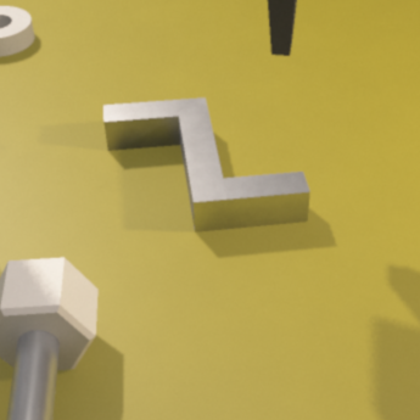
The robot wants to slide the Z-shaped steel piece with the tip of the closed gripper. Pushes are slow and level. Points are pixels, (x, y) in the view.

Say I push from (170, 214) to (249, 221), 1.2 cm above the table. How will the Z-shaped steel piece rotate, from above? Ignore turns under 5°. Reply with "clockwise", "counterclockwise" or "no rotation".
counterclockwise
